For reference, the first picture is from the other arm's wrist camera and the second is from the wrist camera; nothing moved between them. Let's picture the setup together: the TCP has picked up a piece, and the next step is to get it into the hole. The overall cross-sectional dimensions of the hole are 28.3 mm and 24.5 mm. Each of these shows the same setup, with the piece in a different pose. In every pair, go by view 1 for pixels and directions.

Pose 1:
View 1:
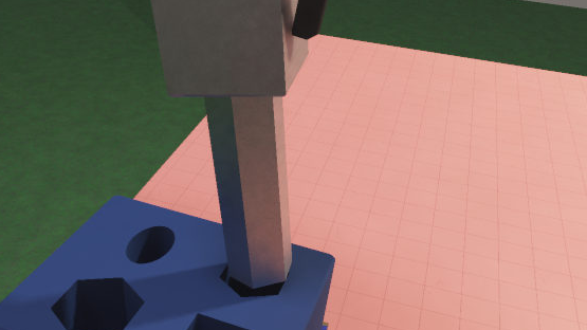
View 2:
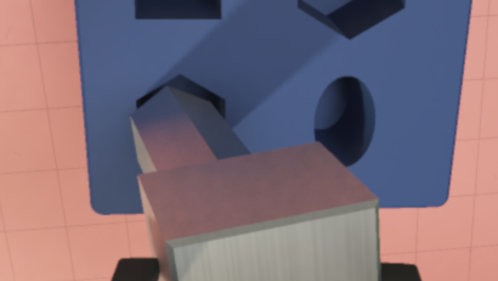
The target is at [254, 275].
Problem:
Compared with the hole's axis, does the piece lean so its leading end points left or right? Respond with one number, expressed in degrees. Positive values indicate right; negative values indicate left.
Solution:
9

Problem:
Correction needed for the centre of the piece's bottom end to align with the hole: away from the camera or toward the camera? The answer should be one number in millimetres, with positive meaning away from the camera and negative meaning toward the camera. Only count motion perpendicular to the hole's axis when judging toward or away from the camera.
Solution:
0.0

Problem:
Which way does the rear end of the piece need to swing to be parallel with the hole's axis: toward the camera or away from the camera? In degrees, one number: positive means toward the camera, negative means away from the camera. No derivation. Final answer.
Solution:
3

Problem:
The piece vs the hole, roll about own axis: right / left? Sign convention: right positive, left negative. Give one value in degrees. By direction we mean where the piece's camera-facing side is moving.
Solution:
7

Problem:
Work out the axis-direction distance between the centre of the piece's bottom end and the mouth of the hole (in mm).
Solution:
3.8 mm

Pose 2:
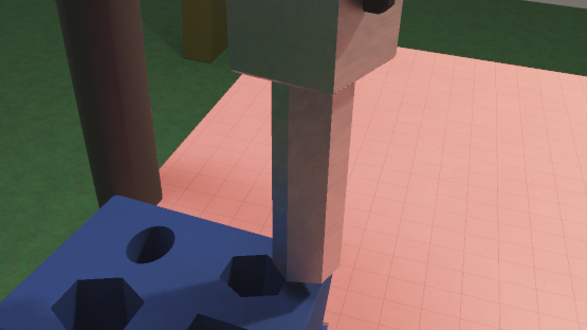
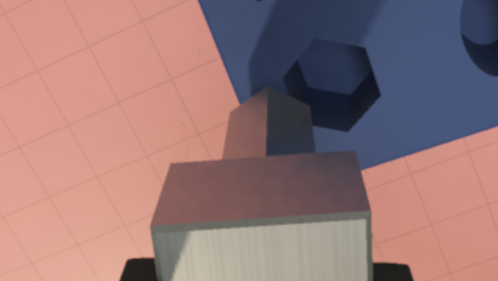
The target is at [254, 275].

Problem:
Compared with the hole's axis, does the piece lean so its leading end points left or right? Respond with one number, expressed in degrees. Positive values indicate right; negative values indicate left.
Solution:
5

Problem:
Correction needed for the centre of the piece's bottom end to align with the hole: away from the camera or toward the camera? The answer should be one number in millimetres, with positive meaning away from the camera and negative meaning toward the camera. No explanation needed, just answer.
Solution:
0.8

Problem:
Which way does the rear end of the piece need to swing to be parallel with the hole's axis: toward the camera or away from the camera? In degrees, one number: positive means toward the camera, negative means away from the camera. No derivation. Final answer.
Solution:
2

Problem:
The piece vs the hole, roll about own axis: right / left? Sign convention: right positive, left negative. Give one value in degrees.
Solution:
-17

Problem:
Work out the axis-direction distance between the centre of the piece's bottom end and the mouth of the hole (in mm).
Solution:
9.4 mm
